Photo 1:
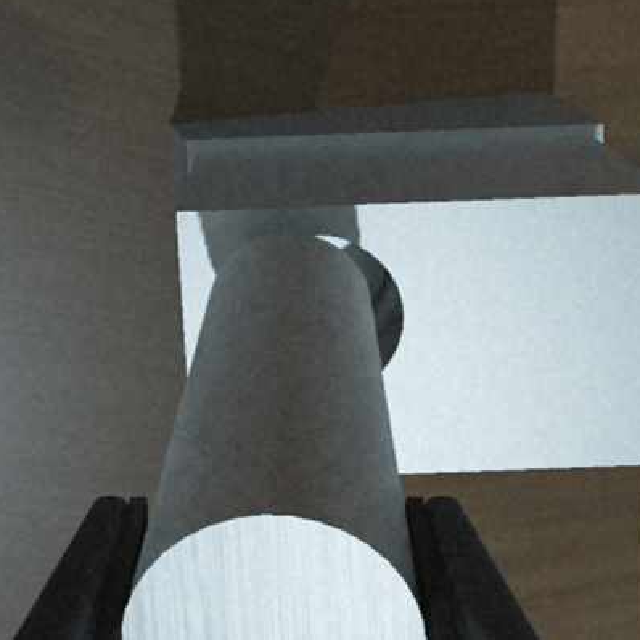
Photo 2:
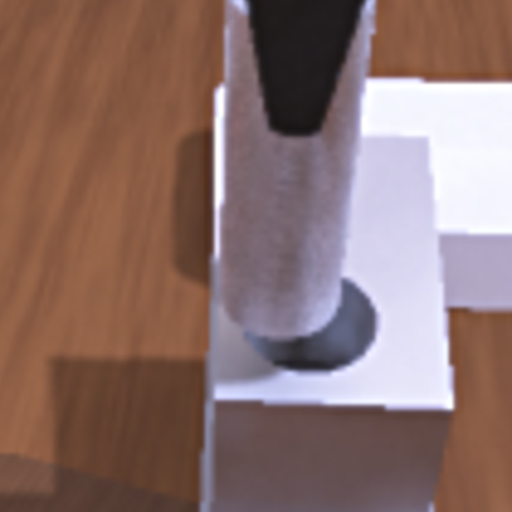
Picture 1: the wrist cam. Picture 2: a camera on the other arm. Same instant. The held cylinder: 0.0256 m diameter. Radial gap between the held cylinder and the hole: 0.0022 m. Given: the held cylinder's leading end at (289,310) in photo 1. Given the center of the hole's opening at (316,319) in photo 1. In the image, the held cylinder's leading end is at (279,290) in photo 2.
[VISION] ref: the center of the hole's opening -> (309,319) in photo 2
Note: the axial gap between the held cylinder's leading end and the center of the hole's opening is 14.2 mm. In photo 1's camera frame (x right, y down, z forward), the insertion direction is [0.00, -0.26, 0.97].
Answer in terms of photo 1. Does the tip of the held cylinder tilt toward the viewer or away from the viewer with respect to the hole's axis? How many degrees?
0 degrees
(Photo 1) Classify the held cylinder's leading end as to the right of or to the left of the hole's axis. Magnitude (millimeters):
left, 4.3 mm
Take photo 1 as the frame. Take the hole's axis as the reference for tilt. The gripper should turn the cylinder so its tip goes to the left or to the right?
So the tip goes to the left.
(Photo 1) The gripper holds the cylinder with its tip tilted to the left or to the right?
The tip is tilted to the right.
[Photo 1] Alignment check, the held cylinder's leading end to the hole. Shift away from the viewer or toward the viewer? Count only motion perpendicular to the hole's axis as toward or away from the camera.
away
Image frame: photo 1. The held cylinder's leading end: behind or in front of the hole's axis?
in front
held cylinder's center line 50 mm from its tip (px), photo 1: (282,466)
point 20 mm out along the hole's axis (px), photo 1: (321,366)
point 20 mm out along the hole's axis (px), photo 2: (315,257)
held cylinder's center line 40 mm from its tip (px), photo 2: (289,156)
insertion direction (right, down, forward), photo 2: [-0.02, 0.69, 0.72]
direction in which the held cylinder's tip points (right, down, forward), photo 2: [-0.01, 0.67, 0.74]
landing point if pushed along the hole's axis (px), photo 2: (276,334)
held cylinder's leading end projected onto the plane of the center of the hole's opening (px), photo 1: (288,280)
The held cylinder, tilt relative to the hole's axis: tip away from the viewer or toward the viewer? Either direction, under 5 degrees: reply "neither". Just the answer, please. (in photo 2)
neither
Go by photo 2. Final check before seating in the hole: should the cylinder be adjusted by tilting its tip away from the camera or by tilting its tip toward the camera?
It should be adjusted by tilting its tip 2° toward the camera.
